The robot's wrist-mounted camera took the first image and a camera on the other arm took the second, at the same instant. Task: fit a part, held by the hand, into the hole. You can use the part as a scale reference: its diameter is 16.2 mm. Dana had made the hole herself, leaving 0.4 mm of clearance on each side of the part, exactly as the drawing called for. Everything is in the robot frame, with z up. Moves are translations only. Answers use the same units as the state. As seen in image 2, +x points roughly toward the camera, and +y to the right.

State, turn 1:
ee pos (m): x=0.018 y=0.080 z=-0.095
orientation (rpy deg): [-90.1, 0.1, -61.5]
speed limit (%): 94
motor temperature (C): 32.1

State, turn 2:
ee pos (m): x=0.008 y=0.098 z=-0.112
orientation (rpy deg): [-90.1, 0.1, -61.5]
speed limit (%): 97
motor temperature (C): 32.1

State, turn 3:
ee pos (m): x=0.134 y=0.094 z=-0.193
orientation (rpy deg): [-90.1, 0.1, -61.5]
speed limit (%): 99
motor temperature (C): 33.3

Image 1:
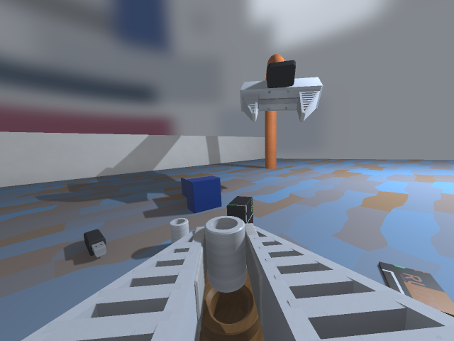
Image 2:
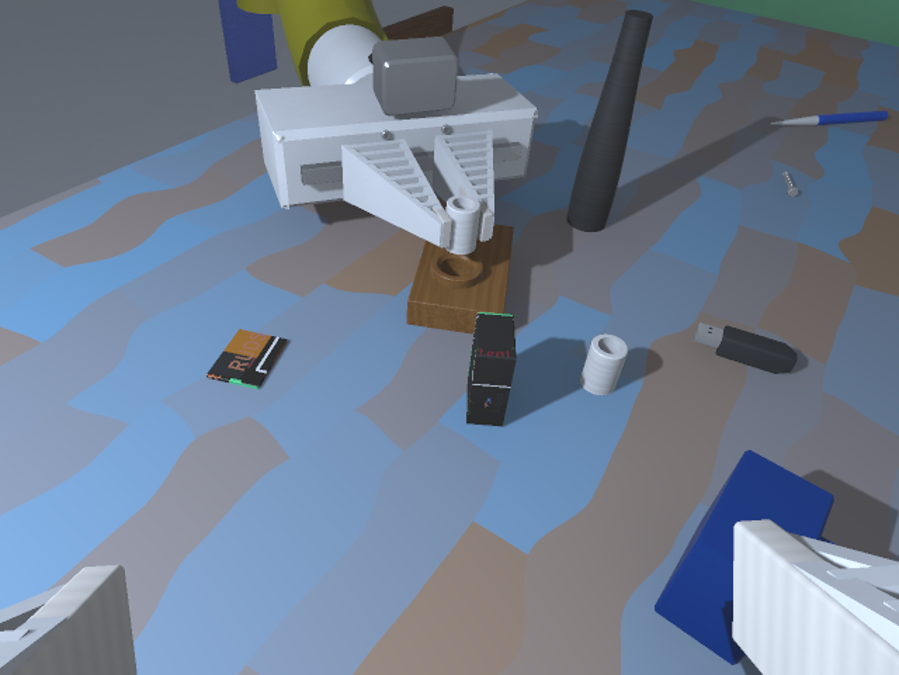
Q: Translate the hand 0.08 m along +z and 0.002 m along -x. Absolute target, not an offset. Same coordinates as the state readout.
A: x=0.132 y=0.094 z=-0.113
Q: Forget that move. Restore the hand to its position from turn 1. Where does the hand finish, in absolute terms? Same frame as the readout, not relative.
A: x=0.018 y=0.080 z=-0.095
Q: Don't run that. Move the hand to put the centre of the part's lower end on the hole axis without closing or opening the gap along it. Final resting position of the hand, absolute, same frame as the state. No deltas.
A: x=0.134 y=0.094 z=-0.193
